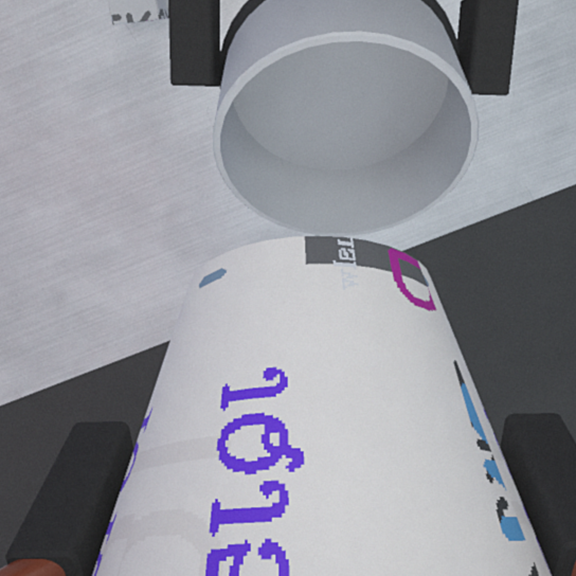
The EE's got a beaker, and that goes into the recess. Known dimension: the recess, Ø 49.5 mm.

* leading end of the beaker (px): (310, 296)
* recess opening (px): (345, 154)
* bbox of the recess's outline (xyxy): [220, 42, 470, 232]
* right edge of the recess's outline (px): (469, 147)
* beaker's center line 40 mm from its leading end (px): (318, 541)
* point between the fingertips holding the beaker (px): (317, 443)
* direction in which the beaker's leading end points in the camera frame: [-0.03, -0.82, 0.57]
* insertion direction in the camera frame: [-0.02, -0.72, 0.69]
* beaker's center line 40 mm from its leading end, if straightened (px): (314, 536)
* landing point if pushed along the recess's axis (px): (308, 216)
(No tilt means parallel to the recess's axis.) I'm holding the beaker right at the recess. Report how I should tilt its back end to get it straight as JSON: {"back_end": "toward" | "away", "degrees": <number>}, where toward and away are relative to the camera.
{"back_end": "toward", "degrees": 9}
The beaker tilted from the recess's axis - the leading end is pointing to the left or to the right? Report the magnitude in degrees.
0 deg
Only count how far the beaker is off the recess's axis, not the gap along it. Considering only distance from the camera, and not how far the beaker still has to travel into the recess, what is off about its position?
It is too far from the camera
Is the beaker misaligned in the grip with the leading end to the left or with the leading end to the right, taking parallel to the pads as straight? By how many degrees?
left, 1 deg
